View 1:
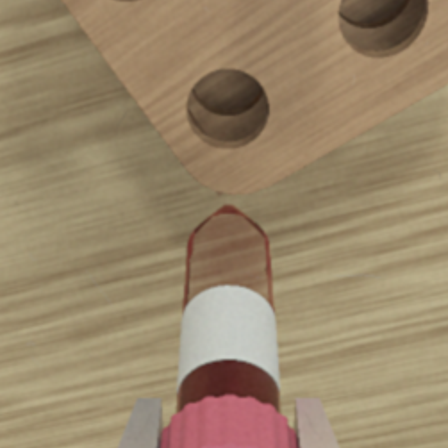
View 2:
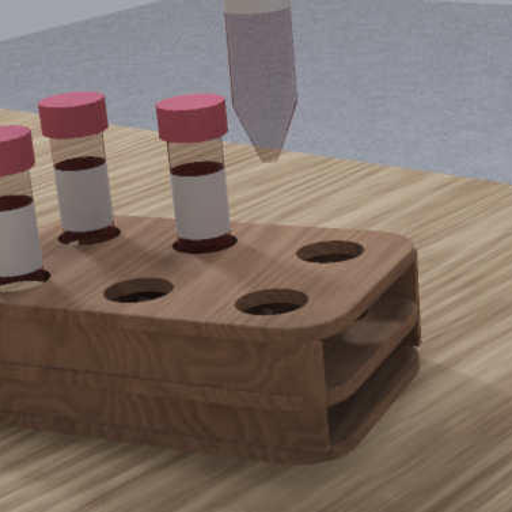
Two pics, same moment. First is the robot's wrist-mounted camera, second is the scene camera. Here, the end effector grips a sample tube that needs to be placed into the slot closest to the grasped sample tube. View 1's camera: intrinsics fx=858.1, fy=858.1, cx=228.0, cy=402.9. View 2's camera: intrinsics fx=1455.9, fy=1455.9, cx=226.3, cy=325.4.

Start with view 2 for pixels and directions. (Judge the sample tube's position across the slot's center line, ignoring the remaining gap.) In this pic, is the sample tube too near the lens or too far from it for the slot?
Too near
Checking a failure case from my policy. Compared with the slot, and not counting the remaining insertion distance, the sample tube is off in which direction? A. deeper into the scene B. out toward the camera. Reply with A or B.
B
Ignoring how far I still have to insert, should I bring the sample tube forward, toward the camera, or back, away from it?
I should bring it back.
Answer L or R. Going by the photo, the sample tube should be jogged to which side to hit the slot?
L
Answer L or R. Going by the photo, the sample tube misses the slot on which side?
R
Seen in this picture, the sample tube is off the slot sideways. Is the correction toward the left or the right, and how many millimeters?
Toward the left, 2.9 mm
